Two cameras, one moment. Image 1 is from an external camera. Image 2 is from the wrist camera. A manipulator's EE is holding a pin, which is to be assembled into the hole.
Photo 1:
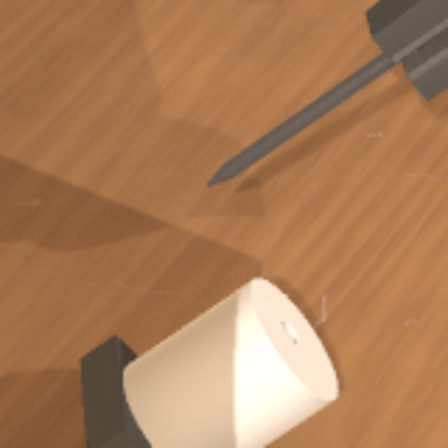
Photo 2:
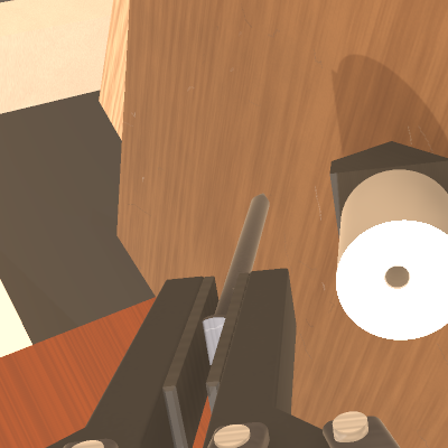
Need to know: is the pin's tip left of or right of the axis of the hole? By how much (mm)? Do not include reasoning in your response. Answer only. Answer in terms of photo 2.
35 mm left
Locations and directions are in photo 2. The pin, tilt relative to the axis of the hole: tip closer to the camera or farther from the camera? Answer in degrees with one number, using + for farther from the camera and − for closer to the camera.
0
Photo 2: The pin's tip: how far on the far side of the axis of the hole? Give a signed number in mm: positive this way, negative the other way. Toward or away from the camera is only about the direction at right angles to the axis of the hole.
-20
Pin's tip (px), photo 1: [206, 186]
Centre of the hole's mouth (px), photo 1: [290, 332]
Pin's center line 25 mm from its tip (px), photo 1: [290, 127]
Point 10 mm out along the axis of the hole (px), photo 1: [324, 309]
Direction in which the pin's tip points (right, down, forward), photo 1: [-0.80, 0.56, 0.23]
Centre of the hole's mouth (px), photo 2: [397, 277]
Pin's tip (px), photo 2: [263, 194]
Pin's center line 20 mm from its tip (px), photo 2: [253, 226]
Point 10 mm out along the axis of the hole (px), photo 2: [398, 295]
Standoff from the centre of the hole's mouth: 1 mm
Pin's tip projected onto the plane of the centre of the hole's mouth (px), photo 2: [263, 192]
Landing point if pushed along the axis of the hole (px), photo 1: [202, 189]
